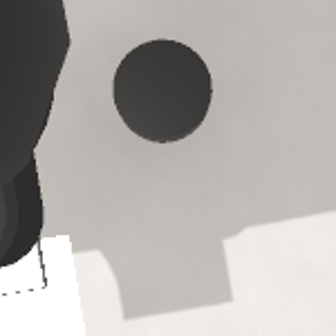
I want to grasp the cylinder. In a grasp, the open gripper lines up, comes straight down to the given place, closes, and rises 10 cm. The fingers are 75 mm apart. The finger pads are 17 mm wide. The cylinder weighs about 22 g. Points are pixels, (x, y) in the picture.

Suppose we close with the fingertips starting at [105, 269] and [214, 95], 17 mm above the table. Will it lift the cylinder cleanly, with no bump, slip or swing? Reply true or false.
false
